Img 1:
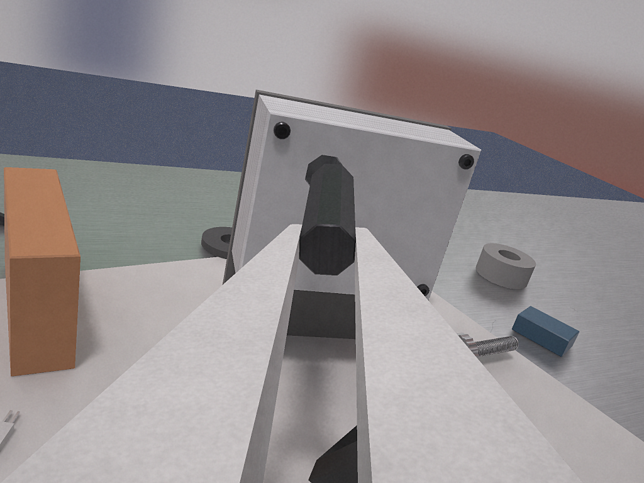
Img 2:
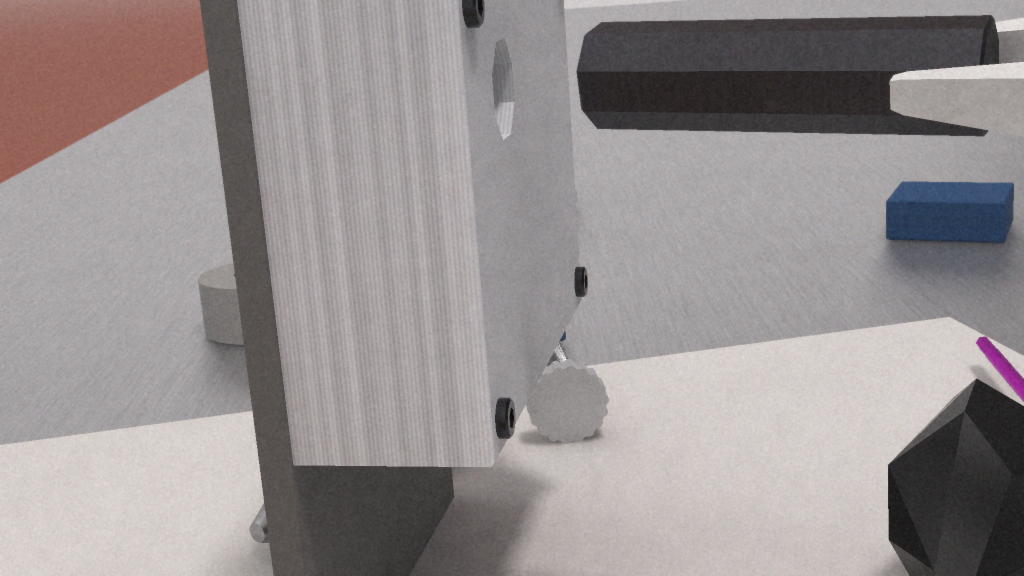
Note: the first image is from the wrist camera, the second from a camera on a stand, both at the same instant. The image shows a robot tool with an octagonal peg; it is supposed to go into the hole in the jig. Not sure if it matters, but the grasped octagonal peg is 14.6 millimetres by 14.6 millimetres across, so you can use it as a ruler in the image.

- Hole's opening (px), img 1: [325, 174]
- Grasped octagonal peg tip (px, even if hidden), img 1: [332, 183]
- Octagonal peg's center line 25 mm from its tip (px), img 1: [330, 208]
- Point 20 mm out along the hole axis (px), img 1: [338, 193]
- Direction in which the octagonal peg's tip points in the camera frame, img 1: [0.04, -0.41, 0.91]
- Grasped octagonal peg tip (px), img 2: [596, 75]
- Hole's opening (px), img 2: [503, 88]
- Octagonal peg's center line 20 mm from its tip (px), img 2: [725, 75]
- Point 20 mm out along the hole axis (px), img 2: [634, 82]
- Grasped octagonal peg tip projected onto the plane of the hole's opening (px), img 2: [501, 80]
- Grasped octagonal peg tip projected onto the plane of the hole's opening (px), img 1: [323, 170]
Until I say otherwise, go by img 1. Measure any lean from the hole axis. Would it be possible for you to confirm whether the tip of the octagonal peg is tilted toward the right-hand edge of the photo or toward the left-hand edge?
It is tilted toward the right-hand edge.
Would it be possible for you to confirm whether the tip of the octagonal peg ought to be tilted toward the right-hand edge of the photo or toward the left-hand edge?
It ought to be tilted toward the left-hand edge.
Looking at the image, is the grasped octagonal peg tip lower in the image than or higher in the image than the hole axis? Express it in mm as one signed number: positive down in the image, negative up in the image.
-1.7
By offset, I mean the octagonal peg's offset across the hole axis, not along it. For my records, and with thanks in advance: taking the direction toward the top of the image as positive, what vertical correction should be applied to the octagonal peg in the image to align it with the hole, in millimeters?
-1.7 mm
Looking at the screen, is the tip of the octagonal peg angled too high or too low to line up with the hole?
Too low
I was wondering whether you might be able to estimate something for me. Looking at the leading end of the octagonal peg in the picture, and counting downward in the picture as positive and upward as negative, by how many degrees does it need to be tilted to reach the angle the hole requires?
-3°
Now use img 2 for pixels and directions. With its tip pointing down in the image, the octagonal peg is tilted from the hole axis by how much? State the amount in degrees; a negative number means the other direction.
-3
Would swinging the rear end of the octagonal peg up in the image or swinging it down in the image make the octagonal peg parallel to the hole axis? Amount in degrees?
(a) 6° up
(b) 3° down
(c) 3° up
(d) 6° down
c
